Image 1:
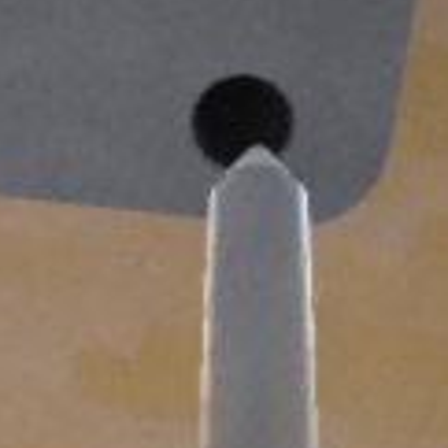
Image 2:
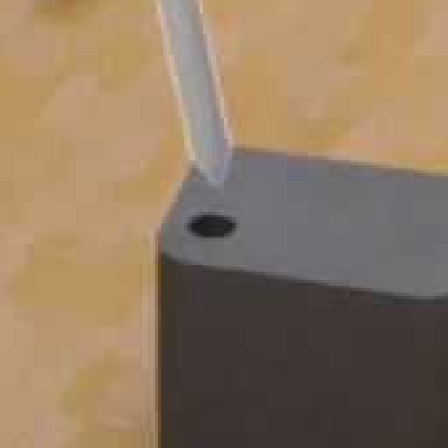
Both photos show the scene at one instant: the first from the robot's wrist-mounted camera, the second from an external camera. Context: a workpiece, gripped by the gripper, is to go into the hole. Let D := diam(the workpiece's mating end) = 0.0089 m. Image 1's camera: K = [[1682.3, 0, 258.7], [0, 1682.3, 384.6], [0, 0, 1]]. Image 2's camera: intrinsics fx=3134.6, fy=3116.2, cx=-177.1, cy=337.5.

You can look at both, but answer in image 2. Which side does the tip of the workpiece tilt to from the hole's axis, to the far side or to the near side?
near side
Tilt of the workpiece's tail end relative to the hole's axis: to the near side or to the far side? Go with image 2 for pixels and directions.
far side
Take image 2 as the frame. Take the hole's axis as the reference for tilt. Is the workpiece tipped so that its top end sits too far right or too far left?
left
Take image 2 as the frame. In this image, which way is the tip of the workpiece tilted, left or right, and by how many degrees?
Right, 11 degrees
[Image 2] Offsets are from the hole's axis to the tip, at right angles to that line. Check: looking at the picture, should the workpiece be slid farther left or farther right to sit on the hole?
Farther left
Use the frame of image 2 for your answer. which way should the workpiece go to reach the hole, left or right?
left
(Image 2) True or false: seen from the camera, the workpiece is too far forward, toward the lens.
True
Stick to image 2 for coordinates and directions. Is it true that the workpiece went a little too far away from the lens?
No
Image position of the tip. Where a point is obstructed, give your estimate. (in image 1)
(258, 156)
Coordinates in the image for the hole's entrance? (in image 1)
(242, 125)
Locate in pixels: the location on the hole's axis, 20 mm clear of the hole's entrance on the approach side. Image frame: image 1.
(245, 206)
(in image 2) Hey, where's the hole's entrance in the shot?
(212, 225)
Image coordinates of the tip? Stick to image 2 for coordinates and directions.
(218, 183)
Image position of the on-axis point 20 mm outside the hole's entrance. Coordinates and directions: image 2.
(212, 146)
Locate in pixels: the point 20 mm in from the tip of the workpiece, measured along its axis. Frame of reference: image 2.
(200, 103)
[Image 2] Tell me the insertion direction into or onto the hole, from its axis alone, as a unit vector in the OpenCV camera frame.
[0.07, 0.81, 0.58]
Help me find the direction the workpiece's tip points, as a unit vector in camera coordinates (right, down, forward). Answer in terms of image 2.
[0.25, 0.82, 0.51]
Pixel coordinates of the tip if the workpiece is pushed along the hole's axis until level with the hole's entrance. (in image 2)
(217, 229)
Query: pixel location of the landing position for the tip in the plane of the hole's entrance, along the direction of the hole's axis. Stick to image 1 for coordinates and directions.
(256, 111)
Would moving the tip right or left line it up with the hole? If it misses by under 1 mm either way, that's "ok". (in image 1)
left
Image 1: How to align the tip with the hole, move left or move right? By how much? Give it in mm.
1.4 mm left
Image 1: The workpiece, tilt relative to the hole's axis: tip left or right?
right
